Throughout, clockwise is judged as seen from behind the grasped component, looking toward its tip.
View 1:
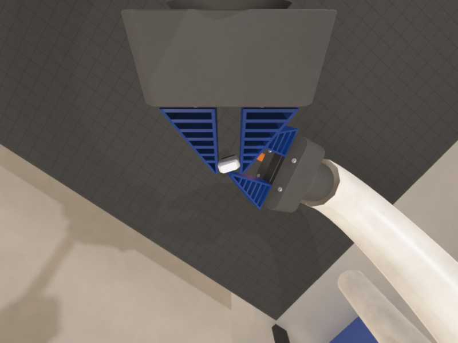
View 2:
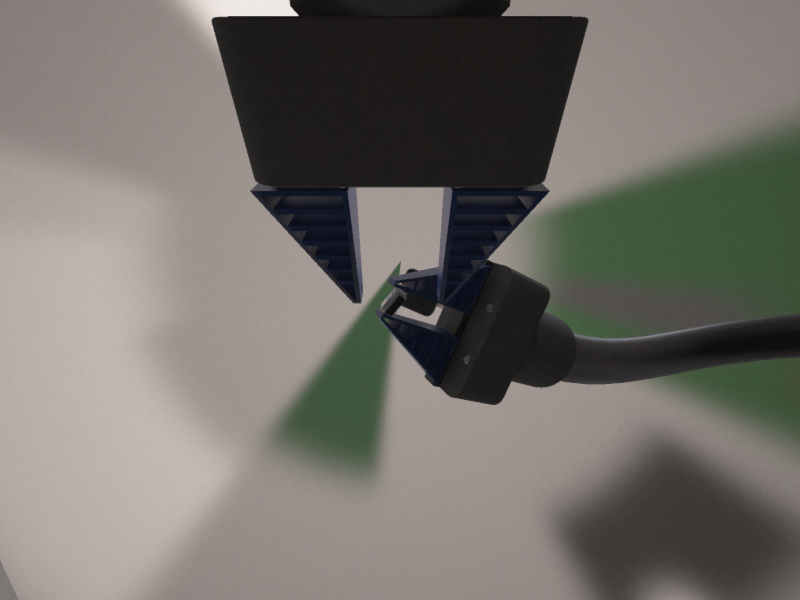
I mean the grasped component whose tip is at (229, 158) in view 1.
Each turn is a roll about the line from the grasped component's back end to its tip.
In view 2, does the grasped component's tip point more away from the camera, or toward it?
toward

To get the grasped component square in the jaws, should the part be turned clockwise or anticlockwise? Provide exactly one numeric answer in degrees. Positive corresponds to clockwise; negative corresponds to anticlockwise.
18
